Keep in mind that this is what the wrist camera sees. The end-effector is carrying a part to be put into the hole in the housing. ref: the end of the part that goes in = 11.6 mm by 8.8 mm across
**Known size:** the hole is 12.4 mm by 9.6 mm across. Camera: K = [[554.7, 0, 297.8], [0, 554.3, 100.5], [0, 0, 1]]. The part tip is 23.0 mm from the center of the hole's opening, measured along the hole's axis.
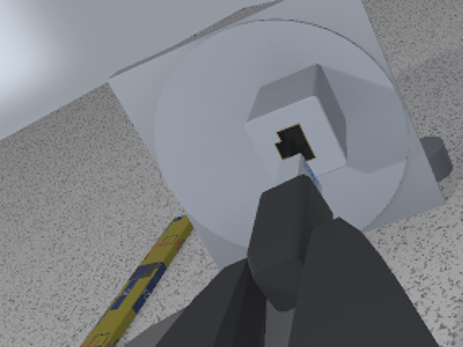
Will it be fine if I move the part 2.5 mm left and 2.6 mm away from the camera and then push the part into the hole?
Not yet. Swing the part's back end 2° towards the camera, pivoting on its tip. Roll it 5° clockwise, as seen from its back end. Then make that move, and guide it straight in.
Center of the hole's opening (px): (296, 145)
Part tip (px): (300, 174)
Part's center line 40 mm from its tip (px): (288, 275)
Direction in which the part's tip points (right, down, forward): [0.06, -0.39, 0.92]
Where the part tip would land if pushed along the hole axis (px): (305, 138)
